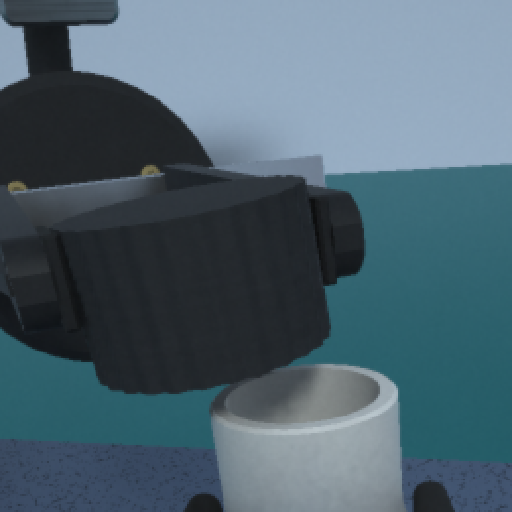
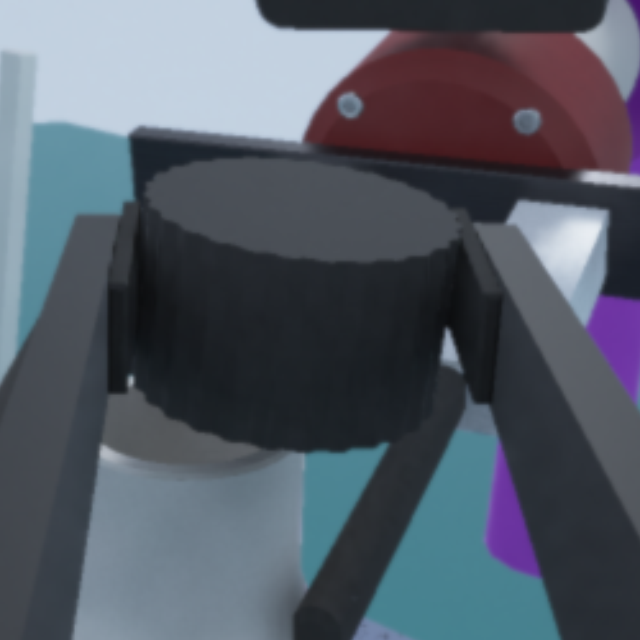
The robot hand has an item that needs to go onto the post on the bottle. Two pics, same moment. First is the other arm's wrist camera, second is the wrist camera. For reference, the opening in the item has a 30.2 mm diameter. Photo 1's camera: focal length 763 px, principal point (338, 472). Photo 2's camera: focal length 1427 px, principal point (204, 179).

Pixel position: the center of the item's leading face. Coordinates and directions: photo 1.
(215, 348)
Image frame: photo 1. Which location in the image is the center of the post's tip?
(303, 393)
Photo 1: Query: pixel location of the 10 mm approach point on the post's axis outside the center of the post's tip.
(296, 330)
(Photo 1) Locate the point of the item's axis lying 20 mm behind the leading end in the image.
(181, 210)
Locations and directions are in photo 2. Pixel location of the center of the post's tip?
(185, 418)
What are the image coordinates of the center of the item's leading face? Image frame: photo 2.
(281, 379)
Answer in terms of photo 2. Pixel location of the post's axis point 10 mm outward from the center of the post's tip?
(185, 341)
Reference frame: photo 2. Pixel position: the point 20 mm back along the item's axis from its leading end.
(301, 215)
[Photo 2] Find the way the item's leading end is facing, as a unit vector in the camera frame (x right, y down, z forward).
[-0.10, 0.95, 0.30]
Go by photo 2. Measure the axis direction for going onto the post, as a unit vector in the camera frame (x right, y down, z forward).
[-0.01, 0.96, 0.28]
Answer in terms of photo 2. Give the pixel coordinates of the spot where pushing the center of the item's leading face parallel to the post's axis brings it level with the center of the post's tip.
(279, 441)
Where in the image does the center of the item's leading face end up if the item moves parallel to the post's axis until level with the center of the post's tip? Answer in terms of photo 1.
(222, 398)
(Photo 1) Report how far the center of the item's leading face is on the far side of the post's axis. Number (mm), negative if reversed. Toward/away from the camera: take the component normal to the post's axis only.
+2
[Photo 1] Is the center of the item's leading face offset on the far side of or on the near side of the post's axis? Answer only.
Far side
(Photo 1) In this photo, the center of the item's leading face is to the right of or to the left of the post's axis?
Left
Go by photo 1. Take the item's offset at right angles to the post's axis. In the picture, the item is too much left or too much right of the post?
Too much left
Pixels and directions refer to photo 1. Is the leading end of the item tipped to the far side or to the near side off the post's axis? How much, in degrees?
0 deg
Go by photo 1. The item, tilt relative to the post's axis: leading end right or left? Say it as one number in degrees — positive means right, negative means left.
+5
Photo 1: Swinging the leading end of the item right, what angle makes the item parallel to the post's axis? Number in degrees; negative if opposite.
-5
